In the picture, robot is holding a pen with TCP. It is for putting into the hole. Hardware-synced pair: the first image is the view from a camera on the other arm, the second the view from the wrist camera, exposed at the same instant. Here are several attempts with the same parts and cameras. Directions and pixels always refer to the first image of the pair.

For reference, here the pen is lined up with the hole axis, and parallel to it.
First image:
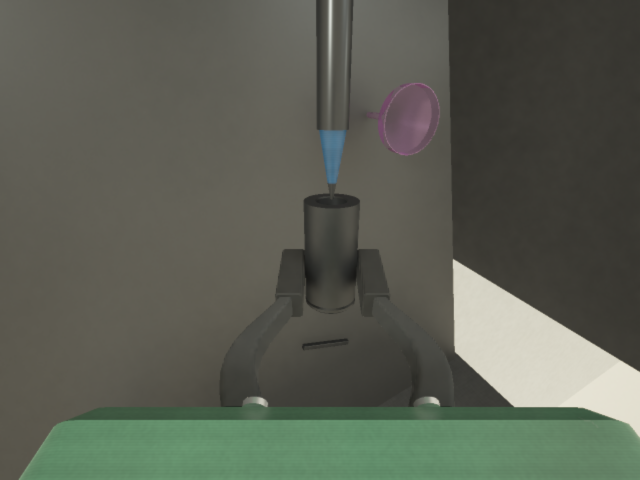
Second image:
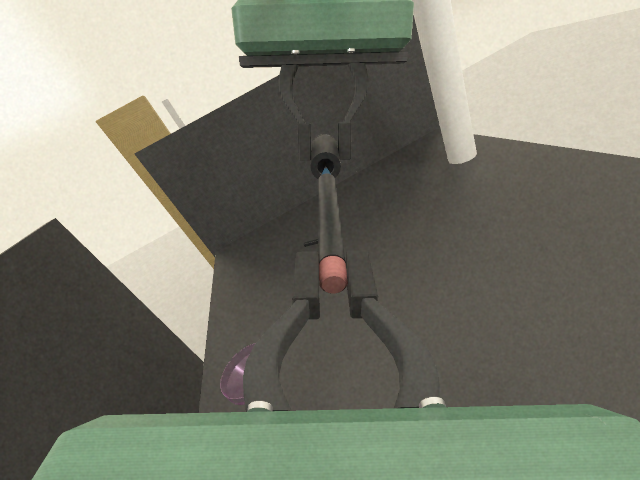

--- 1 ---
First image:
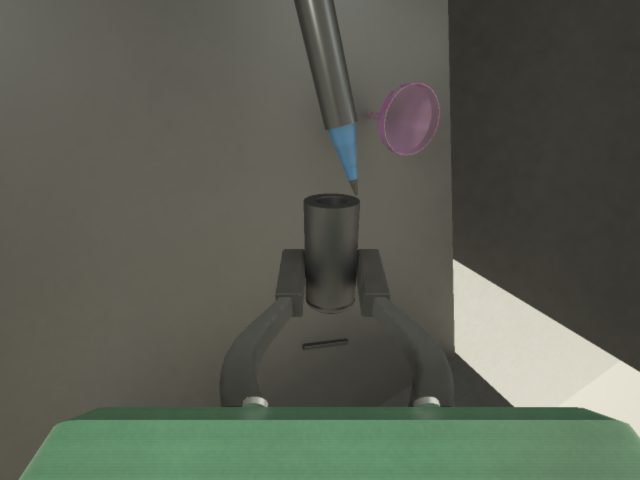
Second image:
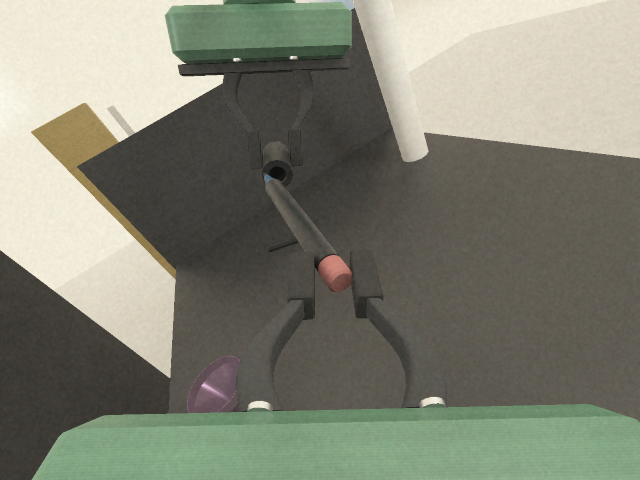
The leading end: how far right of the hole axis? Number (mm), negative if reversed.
8.6
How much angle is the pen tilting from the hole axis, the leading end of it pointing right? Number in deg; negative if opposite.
15
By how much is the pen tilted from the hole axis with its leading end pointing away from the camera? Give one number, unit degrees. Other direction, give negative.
1
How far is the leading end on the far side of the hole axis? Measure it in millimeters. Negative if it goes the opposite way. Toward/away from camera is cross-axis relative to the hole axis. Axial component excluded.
-2.0
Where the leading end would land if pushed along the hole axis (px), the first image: [356, 202]
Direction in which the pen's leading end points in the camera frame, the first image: [0.25, 0.89, 0.39]
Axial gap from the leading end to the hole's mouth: 2.6 mm
